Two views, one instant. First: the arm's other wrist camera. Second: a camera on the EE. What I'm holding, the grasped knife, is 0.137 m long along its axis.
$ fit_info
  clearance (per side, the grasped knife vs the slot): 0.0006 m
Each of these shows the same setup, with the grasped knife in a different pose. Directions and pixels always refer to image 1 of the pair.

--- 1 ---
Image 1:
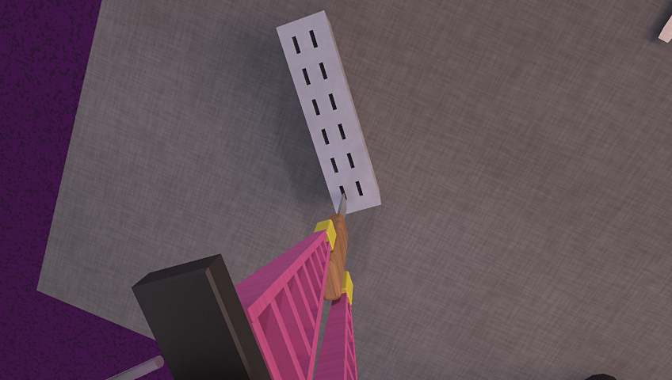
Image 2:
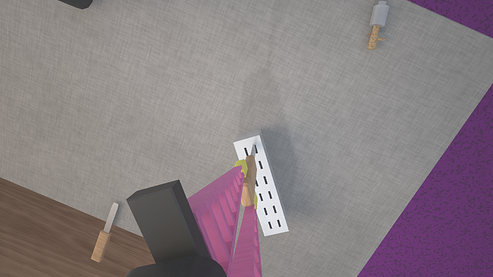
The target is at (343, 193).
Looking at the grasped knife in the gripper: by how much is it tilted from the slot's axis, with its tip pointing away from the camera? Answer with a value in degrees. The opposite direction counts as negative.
0
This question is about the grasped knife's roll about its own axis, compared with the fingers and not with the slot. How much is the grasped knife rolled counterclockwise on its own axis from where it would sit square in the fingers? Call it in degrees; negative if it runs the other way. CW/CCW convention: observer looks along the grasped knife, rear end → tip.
-5
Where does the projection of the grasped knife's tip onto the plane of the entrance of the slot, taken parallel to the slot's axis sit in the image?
(345, 198)
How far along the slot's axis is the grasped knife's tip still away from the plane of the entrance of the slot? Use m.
Hard to tell at this size: roughly 0.000 to 0.026 m. A closer look would settle it.

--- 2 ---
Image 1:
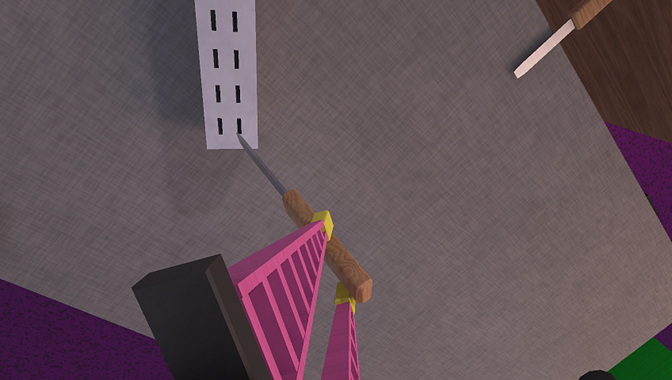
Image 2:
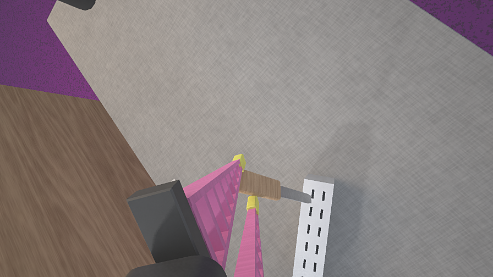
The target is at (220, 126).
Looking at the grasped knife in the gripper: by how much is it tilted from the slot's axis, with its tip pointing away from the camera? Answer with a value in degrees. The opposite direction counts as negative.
-14
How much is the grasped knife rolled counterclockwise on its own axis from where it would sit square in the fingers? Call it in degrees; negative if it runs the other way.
11
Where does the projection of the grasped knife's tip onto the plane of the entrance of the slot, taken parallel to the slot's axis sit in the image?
(238, 125)
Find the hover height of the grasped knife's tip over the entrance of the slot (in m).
0.027 m

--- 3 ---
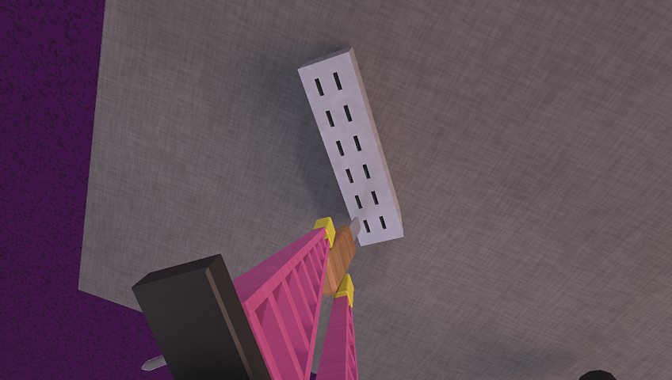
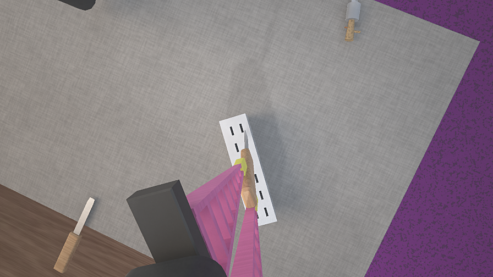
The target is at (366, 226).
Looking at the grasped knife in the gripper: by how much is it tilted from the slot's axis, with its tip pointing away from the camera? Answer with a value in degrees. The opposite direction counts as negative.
21
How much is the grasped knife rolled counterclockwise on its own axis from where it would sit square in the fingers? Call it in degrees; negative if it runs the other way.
0
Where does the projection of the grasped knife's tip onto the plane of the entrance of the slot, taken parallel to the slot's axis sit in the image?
(359, 219)
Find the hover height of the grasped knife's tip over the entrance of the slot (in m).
0.003 m

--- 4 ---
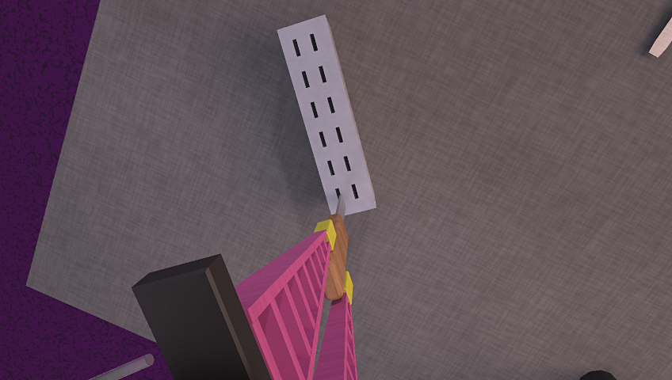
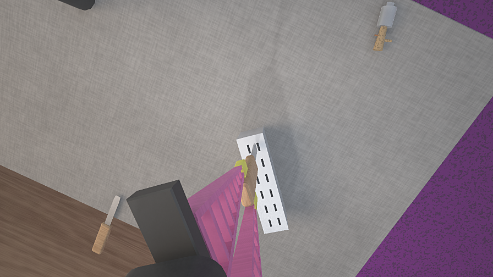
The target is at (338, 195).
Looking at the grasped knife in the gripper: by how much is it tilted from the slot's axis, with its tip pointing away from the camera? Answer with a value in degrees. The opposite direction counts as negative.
0
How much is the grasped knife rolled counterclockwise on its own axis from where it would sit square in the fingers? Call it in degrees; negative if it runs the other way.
0
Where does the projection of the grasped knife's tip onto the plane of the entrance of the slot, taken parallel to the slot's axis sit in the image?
(343, 198)
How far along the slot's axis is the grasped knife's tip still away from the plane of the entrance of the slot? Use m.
Hard to tell at this size: roughly 0.000 to 0.028 m. A closer look would settle it.

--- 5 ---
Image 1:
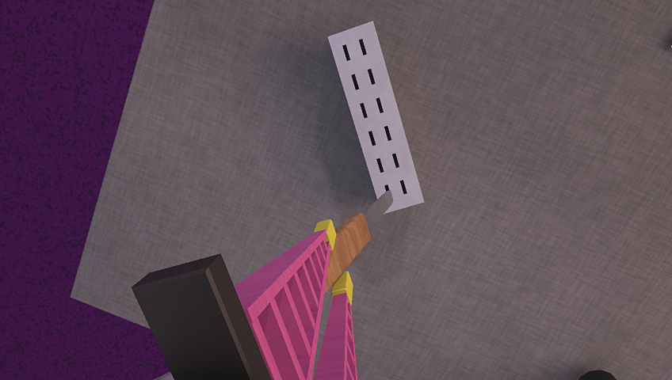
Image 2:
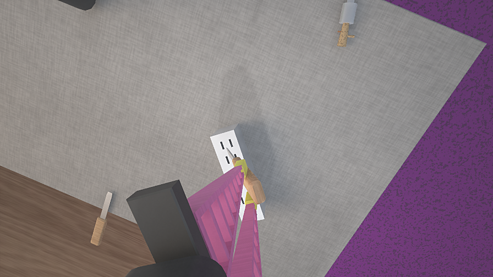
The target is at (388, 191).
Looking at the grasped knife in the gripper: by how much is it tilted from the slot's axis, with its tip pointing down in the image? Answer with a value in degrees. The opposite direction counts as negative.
-5
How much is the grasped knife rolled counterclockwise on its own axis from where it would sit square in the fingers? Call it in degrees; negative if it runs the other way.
1
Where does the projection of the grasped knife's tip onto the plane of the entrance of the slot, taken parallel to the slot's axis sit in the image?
(388, 188)
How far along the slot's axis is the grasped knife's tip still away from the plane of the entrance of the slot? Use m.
Hard to tell at this size: roughly 0.020 to 0.052 m. A closer look would settle it.

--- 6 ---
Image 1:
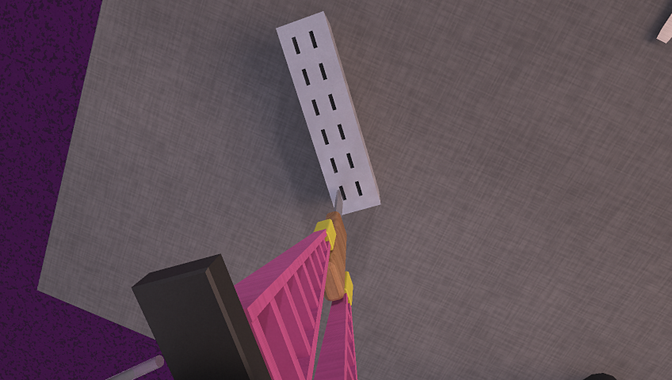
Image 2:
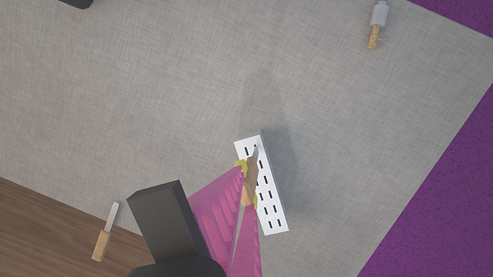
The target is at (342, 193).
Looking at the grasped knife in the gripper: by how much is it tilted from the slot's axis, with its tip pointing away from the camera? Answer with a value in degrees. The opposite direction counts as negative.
-1
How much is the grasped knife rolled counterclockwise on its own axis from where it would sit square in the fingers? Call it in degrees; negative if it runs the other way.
0
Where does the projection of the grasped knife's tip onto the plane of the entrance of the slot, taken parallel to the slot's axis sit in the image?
(340, 194)
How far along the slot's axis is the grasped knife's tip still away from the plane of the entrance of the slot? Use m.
Hard to tell at this size: roughly 0.000 to 0.027 m. A closer look would settle it.
